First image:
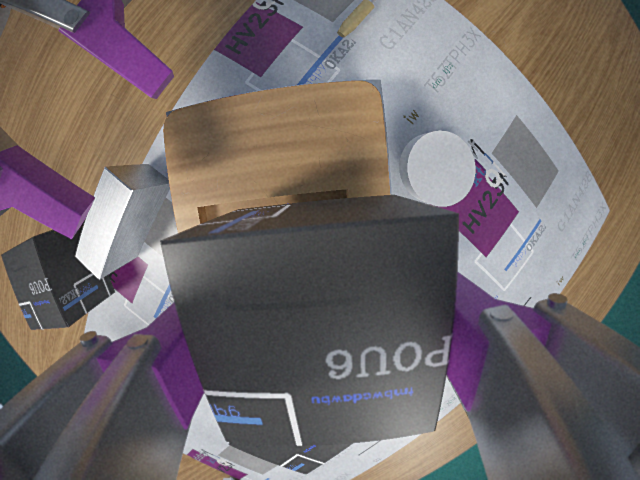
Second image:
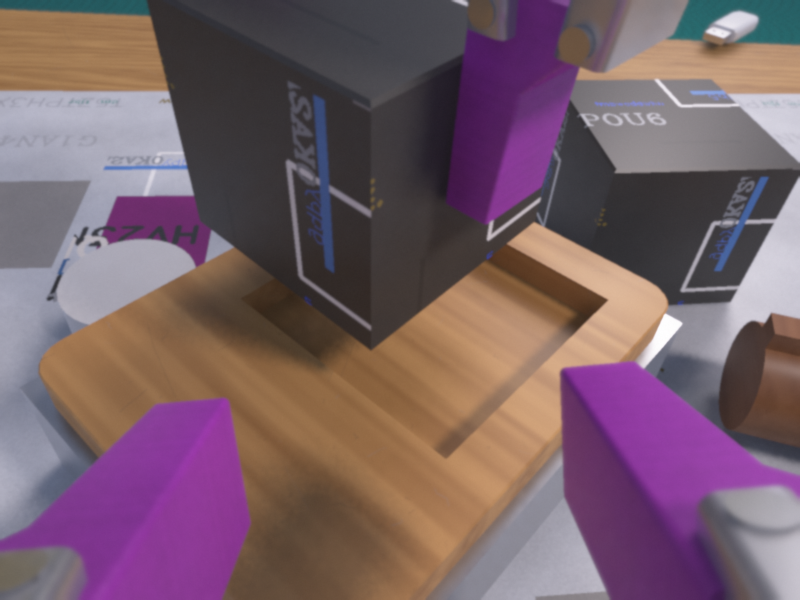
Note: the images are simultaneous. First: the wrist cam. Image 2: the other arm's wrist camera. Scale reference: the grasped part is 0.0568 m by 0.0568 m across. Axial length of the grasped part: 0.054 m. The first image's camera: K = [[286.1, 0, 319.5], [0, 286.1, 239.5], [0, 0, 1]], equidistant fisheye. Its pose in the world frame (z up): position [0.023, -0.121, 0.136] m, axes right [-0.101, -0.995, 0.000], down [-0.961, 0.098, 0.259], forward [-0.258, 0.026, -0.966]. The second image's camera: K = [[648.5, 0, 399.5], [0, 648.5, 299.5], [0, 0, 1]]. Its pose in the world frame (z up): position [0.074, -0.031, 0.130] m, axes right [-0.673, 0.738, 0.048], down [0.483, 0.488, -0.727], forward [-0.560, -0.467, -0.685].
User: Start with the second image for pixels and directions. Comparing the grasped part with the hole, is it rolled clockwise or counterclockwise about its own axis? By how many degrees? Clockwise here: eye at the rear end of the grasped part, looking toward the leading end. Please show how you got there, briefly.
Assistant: Across its leading end, its midline runs from (294, 175) to (458, 280)
Matched to the hole, that would run from (293, 176) to (458, 279)
So it's rolled about 0°
So: 0°
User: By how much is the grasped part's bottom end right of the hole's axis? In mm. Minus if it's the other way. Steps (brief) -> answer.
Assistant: Leading end at (369, 223), hole at (428, 299)
Gap along the axis ≈ 13.6 mm
Pushed straight in, it lands at (368, 266)
Its miss has a component of 60.9 px left
Scale that way ≈ 4.01 px/mm
Offset = 60.9 / 4.01 = 15.2 mm
So: -15.2
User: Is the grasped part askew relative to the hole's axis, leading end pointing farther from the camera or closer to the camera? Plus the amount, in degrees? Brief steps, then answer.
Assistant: If it were straight, the grasped part would be seen about 53° from end-on
It's seen about 51° from end-on
Its rear end leans 53 - 51 = 2° closer to the camera, so its leading end points farther from the camera
So: farther, 2°
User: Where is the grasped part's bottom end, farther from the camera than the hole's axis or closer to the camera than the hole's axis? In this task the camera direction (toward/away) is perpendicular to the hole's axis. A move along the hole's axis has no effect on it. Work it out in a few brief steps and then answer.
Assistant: The second image: leading end at (369, 223), hole at (428, 299)
The first image: leading end at (322, 276), hole at (279, 271)
Let g be the gap along the axis, d the offset away from the second image's camera, and s the offset to the right in the second image
s ≈ -15.2 mm
In the second image it looks 16.6 mm out along the axis: 0.73 g + 0.68 d + 0.04 s = 16.6
In the first image it looks 15.8 mm across the axis (right is positive): 0.92 d - 0.39 s = 15.8
Solving: g = 13.6 mm, d = 10.7 mm
So: farther
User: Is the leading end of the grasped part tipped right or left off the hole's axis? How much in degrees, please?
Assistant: right, 1°
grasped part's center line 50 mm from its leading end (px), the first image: (318, 354)
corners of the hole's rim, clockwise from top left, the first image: (197, 207), (347, 189), (357, 327), (226, 336)
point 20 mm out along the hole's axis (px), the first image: (272, 291)
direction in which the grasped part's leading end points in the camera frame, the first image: [0.02, -0.22, 0.98]
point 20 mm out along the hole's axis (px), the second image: (435, 233)
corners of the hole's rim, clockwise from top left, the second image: (240, 298), (416, 194), (608, 299), (446, 459)
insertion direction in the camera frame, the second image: [-0.05, 0.73, 0.68]
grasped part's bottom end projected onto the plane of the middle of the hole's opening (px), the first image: (322, 264)
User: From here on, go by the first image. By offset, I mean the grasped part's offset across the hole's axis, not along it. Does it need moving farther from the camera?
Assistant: Yes.
